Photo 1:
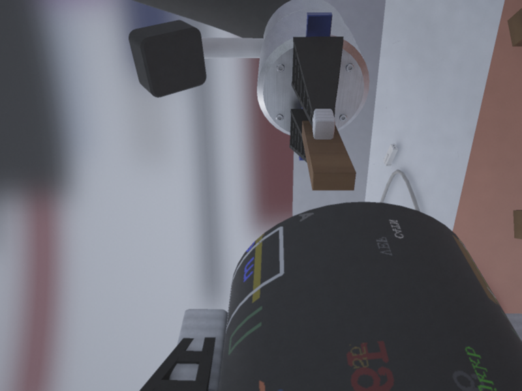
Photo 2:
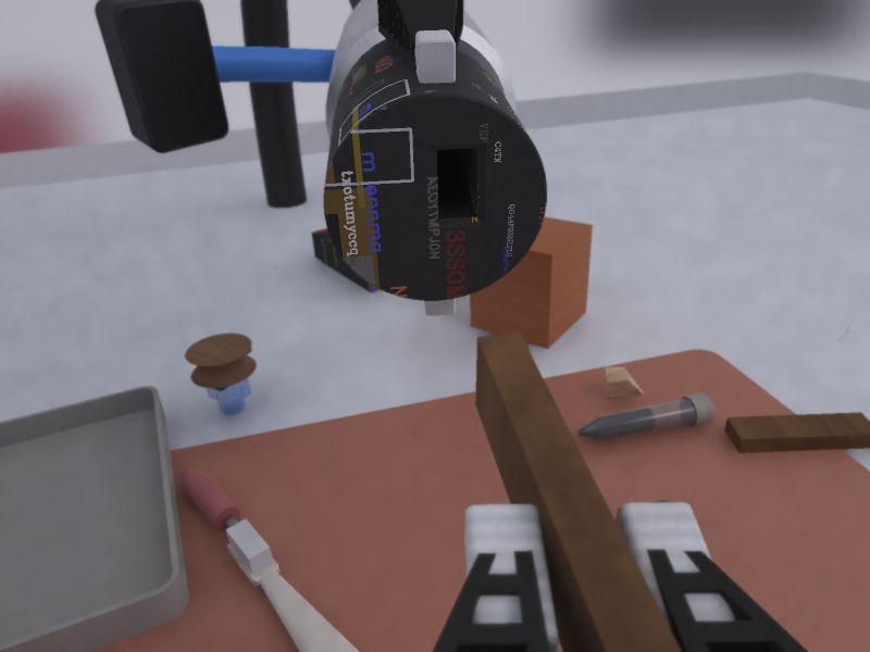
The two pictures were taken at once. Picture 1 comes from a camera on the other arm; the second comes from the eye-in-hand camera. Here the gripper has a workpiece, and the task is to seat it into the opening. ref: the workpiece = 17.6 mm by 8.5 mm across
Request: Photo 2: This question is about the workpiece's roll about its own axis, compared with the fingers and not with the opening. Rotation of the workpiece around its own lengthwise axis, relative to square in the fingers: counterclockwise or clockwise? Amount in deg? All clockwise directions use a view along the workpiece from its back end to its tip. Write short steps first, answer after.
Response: Across its tip, its midline runs from (475, 370) to (516, 365)
Square in the fingers, that would run from (475, 370) to (516, 365)
So it's rolled about 0°
Final answer: 0°
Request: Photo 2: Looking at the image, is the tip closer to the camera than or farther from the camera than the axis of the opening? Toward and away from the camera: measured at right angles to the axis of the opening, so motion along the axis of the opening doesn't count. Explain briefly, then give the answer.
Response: Photo 2: tip at (496, 368), opening at (458, 187)
Photo 1: tip at (334, 182), opening at (324, 309)
Let g be the gap along the axis, d the offset away from photo 2's camera, and s the offset to the right in photo 2
s ≈ -2.6 mm
In photo 2 it looks 36.6 mm out along the axis: 0.41 g + 0.91 d + 0.02 s = 36.6
In photo 1 it looks 50.1 mm out along the axis: 0.78 g - 0.25 d - 0.57 s = 50.1
Solving: g = 65.7 mm, d = 10.7 mm
Final answer: farther
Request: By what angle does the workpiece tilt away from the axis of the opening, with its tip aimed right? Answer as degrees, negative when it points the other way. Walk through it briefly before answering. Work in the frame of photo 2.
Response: Tip at (496, 368)
50 mm back along its center line: (589, 589)
If it were straight, that would be at (555, 595)
The difference has a component of 34.7 px right
At about 7.2 px/mm, that's 34.7 / 7.2 = 4.8 mm
Its back end leans asin(4.8 / 50) = 6° that way, so its tip points left
Final answer: -6
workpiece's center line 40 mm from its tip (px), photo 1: (323, 146)
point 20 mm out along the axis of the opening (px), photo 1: (317, 258)
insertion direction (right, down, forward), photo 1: [-0.03, 0.57, -0.82]
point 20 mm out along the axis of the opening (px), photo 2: (467, 219)
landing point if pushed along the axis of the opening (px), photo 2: (458, 223)
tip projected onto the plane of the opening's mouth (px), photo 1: (363, 309)
